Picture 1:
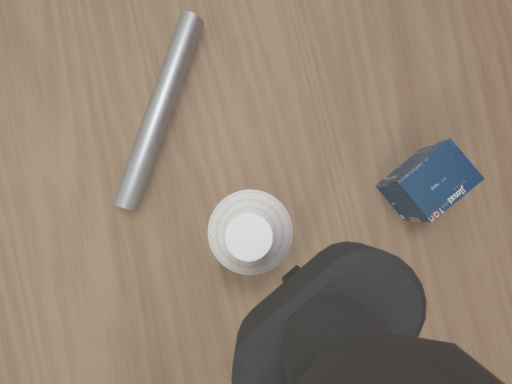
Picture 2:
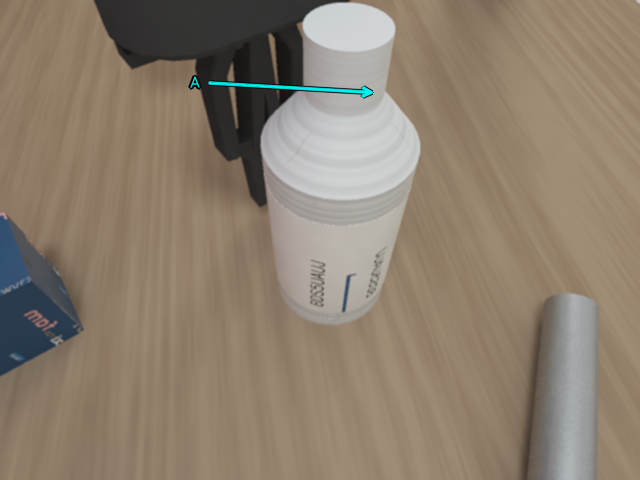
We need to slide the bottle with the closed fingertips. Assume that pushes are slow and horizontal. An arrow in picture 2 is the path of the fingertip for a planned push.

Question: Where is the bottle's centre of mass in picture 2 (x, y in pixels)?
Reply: [335, 209]

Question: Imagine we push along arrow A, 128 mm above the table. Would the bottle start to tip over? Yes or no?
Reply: Yes
